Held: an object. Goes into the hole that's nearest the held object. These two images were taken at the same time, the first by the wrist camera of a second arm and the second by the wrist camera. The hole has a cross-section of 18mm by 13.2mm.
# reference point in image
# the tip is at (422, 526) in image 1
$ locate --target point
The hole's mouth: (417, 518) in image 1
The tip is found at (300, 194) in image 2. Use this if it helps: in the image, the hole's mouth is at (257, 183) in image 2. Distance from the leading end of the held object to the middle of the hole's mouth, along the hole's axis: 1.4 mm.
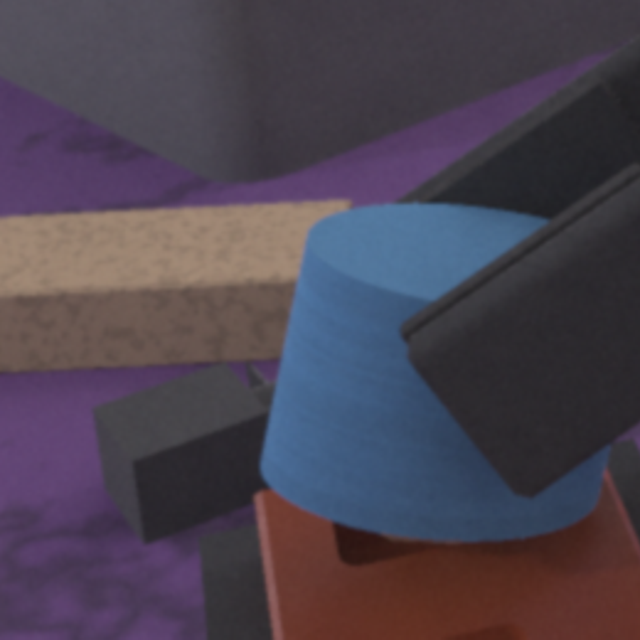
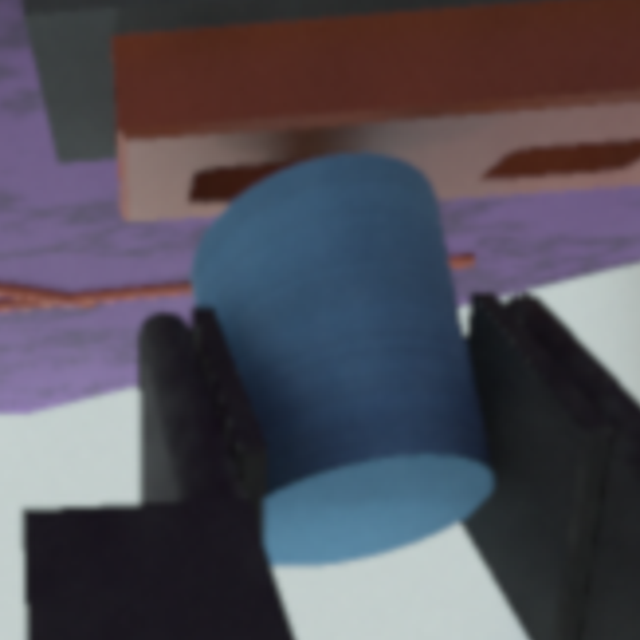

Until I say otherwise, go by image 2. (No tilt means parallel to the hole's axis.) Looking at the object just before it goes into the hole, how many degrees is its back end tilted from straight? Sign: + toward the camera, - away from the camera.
+16°
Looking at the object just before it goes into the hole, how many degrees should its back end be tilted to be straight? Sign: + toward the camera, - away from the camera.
-16°
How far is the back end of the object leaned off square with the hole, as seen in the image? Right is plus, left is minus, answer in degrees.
5°
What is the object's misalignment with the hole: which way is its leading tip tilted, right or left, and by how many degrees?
Left, 5 degrees
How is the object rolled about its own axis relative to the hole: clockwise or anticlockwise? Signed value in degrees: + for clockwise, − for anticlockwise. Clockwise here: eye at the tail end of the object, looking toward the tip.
4
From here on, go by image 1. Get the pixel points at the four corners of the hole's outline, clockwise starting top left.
(328, 505), (487, 469), (508, 531), (341, 570)
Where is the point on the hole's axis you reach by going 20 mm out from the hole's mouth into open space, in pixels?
(398, 355)
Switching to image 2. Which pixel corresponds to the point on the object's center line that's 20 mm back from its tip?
(333, 387)
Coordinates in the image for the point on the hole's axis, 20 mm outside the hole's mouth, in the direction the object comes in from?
(270, 389)
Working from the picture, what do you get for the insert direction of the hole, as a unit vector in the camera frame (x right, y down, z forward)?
[-0.06, -1.00, 0.01]
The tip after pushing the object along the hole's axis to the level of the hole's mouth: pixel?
(299, 179)
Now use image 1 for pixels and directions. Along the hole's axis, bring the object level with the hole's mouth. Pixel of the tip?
(423, 537)
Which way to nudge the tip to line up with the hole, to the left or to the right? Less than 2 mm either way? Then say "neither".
neither
